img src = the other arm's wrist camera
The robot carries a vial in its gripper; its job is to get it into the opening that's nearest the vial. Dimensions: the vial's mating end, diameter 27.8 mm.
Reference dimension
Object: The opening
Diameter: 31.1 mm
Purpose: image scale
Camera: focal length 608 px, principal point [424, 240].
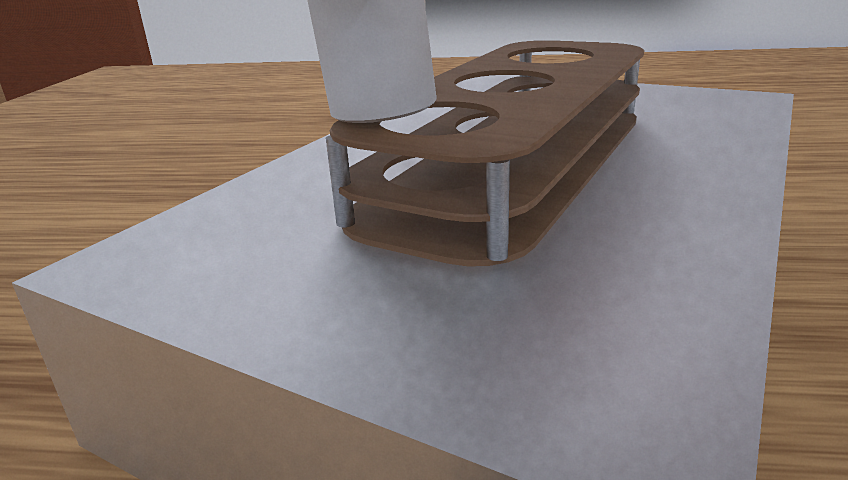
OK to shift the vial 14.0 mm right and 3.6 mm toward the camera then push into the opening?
No. Swing the vial's top 5 degrees right, pivoting on its tip. Then make that move, and push it straight in.

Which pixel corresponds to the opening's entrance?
[438, 116]

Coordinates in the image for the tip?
[384, 109]

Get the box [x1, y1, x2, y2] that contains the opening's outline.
[378, 101, 499, 135]

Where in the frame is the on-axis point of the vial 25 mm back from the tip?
[367, 7]

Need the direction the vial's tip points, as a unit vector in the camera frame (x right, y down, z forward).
[0.13, 0.89, 0.43]

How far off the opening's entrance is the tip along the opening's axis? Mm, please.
1.8 mm

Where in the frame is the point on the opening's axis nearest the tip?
[438, 109]

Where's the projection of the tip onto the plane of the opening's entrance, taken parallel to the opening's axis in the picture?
[384, 116]
